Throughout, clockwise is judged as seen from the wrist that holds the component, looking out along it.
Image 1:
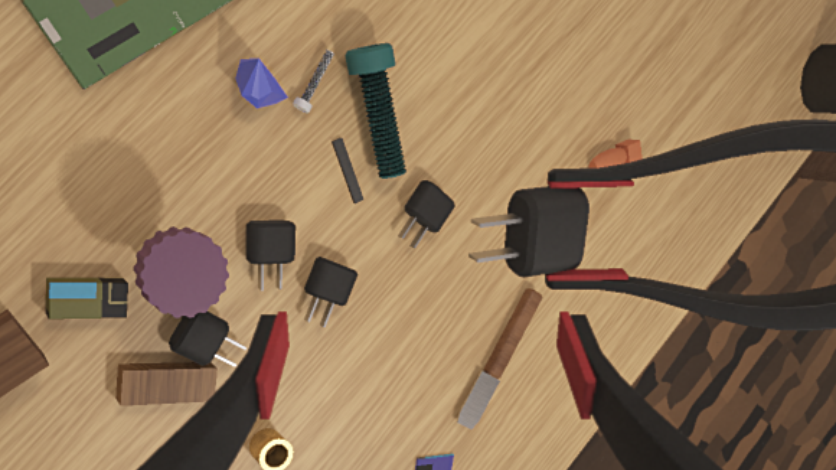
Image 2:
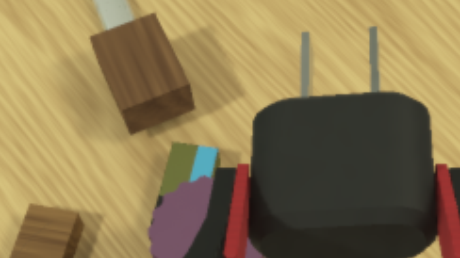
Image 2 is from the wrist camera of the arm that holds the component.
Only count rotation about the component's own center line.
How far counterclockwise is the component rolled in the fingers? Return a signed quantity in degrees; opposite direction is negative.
7
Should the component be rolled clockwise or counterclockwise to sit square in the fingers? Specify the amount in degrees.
7° clockwise
